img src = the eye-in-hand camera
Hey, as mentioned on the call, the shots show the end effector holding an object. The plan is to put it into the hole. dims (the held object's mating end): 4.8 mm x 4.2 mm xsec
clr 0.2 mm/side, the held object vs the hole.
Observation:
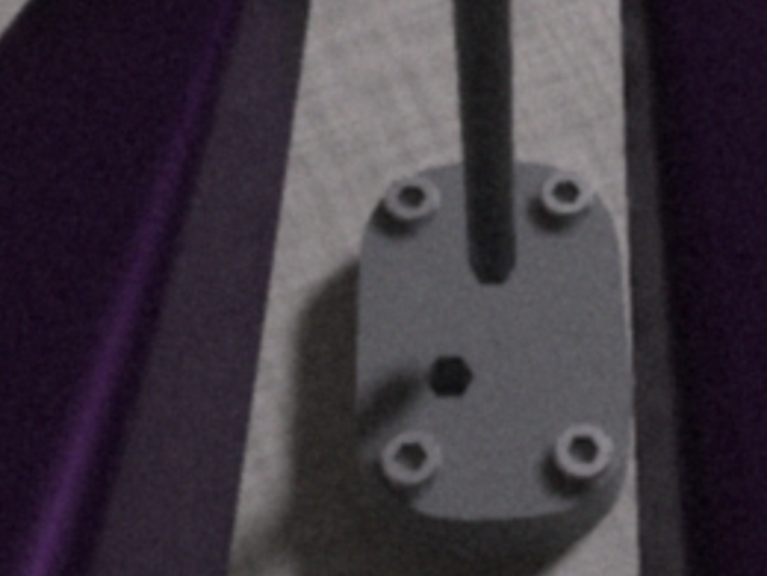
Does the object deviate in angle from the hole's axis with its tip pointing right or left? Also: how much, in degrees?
1° right
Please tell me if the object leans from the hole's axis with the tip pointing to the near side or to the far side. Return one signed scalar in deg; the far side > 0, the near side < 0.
11
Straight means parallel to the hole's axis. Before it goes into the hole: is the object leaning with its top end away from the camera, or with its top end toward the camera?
toward
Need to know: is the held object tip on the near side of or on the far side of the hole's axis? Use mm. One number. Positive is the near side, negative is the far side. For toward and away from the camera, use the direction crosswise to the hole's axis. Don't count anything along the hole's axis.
-6.8
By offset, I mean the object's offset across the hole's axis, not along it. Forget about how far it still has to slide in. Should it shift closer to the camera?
Yes
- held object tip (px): x=492, y=266
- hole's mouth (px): x=449, y=376
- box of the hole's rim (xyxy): [425, 355, 473, 397]
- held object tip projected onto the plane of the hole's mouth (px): x=491, y=315
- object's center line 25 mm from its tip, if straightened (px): x=495, y=113
